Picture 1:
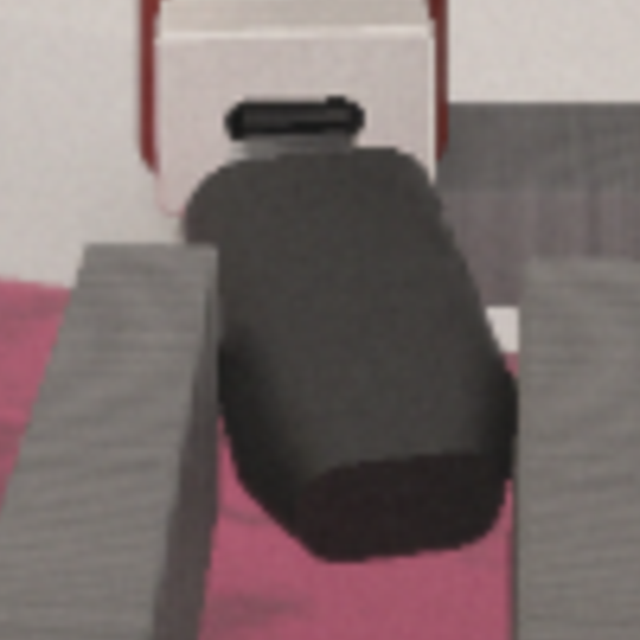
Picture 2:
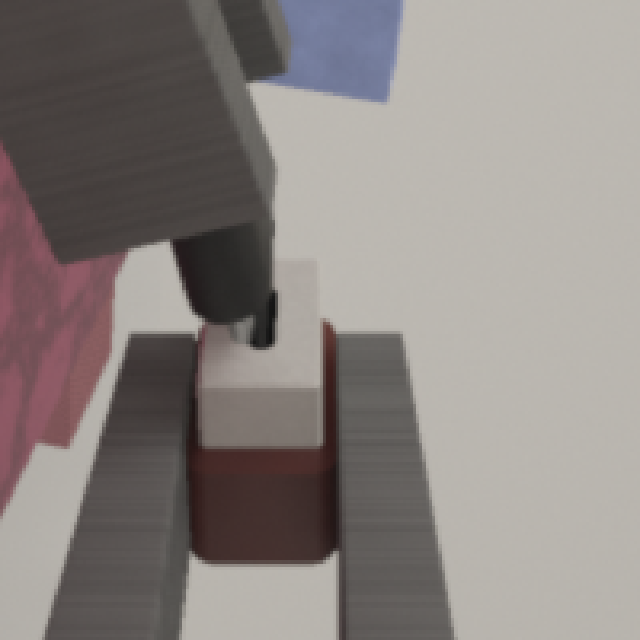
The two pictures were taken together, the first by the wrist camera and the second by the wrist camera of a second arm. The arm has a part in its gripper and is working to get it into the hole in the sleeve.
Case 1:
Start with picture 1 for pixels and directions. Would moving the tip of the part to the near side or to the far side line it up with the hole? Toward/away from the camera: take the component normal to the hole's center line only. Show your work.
Picture 1: leading end at [291, 151], hole at [295, 121]
Picture 2: leading end at [245, 309], hole at [262, 316]
Let g be the gap along the axis, d the offset away from picture 1's camera, and s the offset to the right in picture 1
s ≈ -0.3 mm
In picture 1 it looks 1.8 mm out along the axis: 0.34 g + 0.94 d = 1.8
In picture 2 it looks 0.7 mm out along the axis: 0.72 g + 0.02 d - 0.69 s = 0.7
Solving: g = 0.6 mm, d = 1.7 mm
So: Near side

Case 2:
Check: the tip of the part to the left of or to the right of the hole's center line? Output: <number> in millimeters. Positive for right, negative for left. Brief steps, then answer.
Leading end at [291, 151], hole at [295, 121]
Gap along the axis ≈ 0.7 mm
Pushed straight in, it lands at [291, 147]
Its miss has a component of 4.2 px left
Scale that way ≈ 16.12 px/mm
Offset = 4.2 / 16.12 = 0.3 mm
So: -0.3

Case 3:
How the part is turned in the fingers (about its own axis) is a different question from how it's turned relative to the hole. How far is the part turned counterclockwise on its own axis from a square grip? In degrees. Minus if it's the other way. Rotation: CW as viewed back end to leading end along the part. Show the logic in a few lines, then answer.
Across its leading end, its midline runs from [225, 157] to [356, 146]
Square in the fingers, that would run from [225, 157] to [356, 146]
So it's rolled about 0°
So: 0

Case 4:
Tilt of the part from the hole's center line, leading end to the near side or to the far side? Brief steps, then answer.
Leading end at [291, 151]
30 mm back along its center line: [380, 439]
If it were straight, that would be at [297, 369]
The difference has a component of 80.5 px to the far side
At about 19.02 px/mm, that's 80.5 / 19.02 = 4.2 mm
Its back end leans asin(4.2 / 30) = 8° that way, so its leading end points to the near side
So: Near side

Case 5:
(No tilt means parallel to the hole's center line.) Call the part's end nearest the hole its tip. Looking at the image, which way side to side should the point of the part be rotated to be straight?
Right

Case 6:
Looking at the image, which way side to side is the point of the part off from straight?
Left
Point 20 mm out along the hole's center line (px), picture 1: [299, 251]
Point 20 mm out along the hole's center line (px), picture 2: [258, 150]
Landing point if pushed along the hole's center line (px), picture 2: [245, 315]
